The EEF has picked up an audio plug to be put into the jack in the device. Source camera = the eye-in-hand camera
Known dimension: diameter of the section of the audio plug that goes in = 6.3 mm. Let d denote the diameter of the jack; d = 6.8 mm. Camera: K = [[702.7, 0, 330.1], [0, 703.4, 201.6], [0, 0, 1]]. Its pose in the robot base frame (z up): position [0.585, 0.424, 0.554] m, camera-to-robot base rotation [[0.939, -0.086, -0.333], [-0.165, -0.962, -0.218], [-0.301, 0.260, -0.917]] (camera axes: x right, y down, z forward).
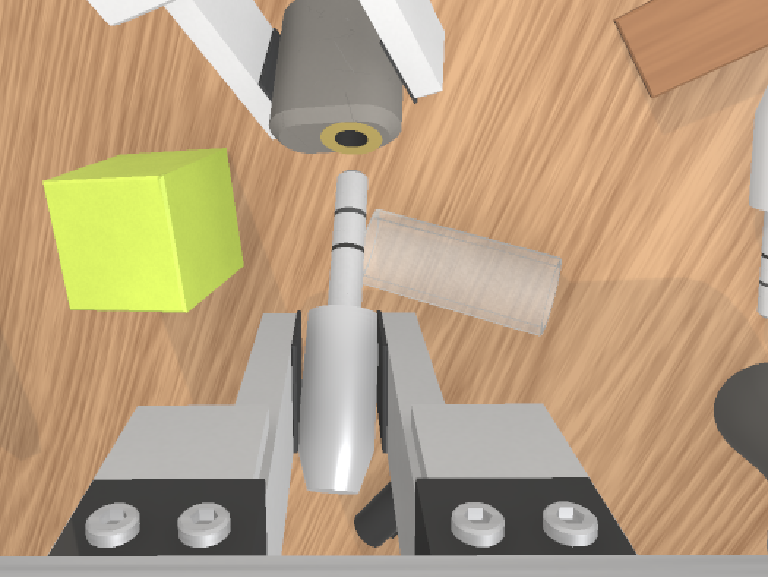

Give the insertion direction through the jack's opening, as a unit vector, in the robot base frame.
[0.00, 0.75, -0.66]
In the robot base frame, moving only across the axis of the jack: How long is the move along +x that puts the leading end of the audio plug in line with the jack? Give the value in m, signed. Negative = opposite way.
0.0006
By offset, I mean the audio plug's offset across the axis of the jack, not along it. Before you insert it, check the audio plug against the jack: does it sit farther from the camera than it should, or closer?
Farther
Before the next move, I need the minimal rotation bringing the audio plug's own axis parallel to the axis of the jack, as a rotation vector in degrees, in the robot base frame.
[0, 0, 0]
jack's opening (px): (351, 138)
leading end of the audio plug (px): (352, 174)
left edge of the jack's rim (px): (334, 137)
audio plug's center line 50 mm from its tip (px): (336, 427)
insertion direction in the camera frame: [0.07, -0.90, 0.44]
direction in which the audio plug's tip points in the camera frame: [0.07, -0.89, 0.44]
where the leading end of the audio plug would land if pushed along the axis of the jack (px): (354, 148)
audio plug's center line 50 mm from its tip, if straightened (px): (335, 427)
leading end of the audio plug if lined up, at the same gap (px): (349, 165)
